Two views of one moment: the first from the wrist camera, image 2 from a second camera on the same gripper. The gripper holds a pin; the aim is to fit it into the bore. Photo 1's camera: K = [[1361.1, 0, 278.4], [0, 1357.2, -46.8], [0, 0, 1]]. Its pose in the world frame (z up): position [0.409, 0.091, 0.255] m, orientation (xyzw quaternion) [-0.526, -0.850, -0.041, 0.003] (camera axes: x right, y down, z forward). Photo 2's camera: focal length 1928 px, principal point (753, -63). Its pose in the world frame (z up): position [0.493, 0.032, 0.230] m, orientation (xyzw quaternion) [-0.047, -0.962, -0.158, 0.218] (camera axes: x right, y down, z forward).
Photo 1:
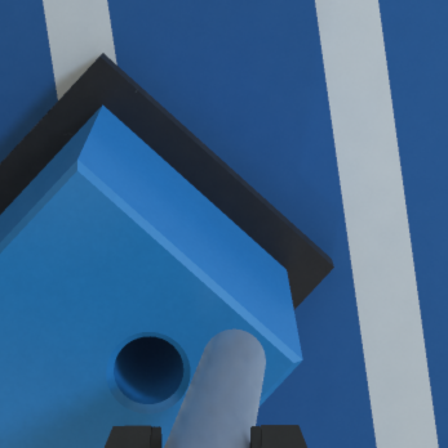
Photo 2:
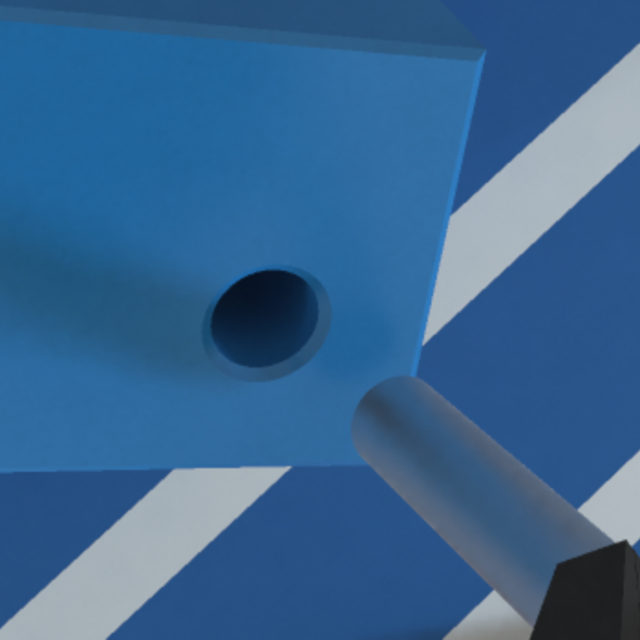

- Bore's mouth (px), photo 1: (148, 373)
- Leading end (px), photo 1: (233, 361)
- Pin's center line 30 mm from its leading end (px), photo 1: (216, 421)
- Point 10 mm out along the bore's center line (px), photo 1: (144, 404)
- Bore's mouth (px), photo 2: (267, 323)
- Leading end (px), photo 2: (396, 421)
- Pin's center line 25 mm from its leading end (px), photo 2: (526, 541)
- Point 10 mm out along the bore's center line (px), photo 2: (295, 382)
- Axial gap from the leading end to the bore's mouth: 7 mm
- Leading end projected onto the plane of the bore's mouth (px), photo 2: (373, 381)
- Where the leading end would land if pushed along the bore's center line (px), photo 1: (233, 341)
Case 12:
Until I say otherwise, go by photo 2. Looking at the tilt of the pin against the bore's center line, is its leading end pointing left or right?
Left
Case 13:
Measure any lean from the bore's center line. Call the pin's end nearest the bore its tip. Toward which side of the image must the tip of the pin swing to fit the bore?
Right
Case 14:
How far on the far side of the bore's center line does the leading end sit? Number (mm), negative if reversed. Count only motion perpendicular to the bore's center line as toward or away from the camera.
10
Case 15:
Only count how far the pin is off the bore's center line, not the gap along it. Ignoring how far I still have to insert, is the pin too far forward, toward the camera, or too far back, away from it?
It's too far back.
